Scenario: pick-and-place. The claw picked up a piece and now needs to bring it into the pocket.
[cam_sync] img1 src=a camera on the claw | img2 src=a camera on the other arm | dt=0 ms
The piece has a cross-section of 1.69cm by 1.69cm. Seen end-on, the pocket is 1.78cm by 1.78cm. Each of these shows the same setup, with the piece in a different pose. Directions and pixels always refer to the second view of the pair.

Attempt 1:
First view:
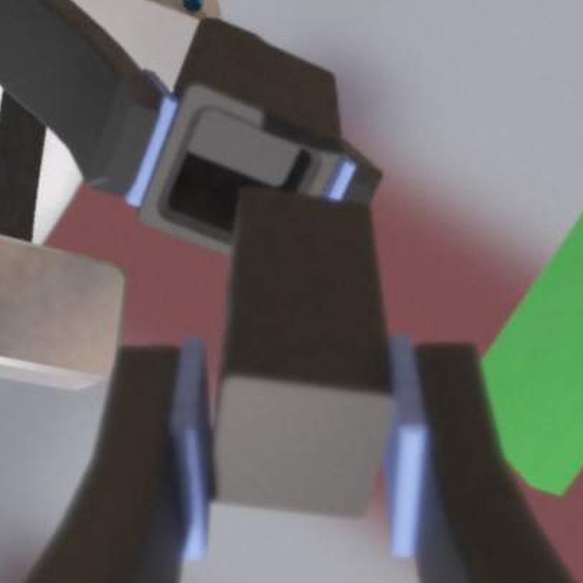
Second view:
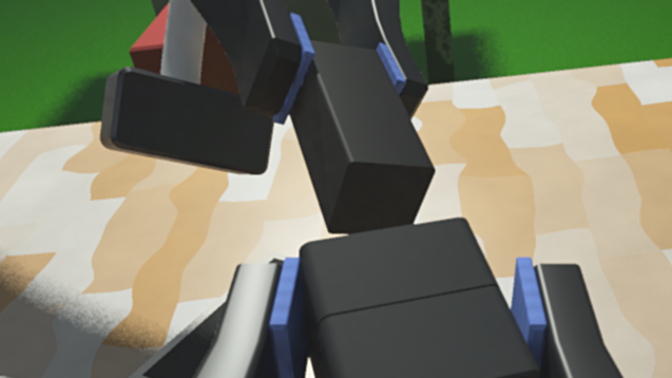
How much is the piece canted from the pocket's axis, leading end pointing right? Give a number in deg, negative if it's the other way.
1
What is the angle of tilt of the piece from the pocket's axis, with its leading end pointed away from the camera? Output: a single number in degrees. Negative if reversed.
0
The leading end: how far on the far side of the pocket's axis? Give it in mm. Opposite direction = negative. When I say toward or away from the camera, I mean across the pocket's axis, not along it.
7.9
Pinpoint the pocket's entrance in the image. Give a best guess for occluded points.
(382, 285)
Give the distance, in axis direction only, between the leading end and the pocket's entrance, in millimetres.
24.9 mm

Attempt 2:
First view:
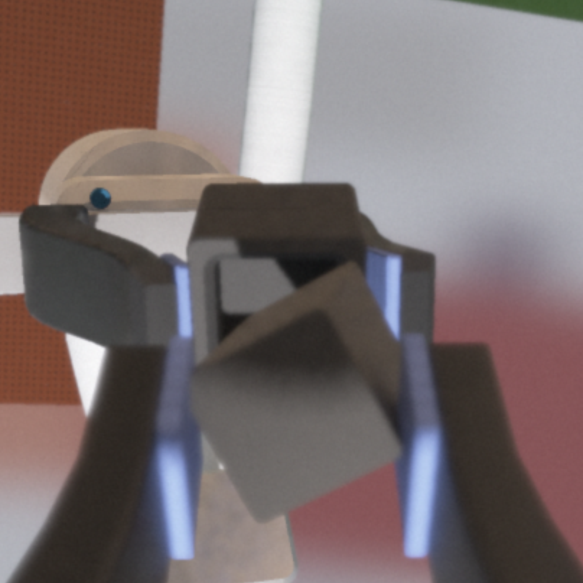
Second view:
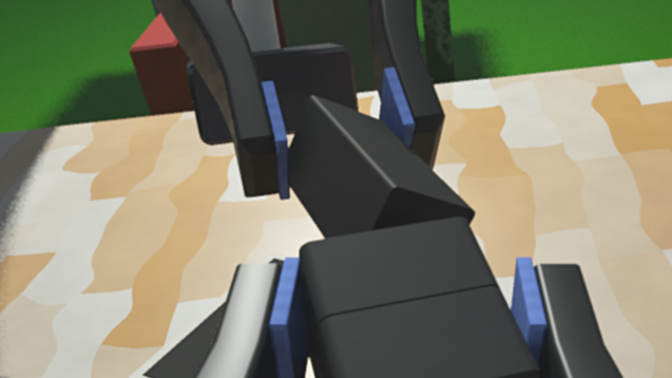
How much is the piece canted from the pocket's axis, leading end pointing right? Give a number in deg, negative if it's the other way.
11
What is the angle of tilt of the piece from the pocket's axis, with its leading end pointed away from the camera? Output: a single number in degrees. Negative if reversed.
-11
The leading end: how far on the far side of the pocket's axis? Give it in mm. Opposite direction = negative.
1.8
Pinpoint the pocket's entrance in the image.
(382, 285)
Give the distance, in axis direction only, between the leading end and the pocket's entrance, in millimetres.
6.9 mm

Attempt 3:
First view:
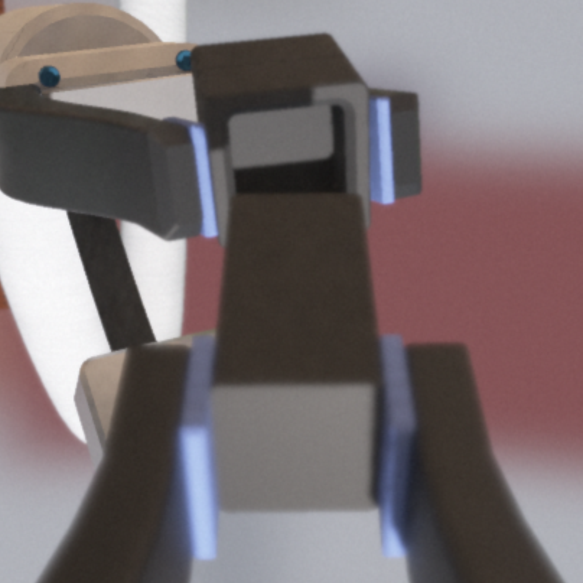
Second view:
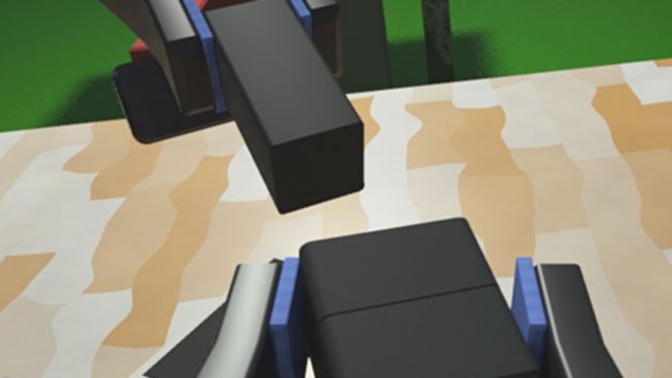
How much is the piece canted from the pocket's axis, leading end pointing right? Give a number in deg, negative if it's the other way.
8
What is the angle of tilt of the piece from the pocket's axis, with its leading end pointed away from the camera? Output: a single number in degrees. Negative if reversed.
6
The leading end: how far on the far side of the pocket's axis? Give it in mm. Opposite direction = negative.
-0.9
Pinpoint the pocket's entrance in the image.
(382, 285)
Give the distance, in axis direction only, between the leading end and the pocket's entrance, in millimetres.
28.2 mm
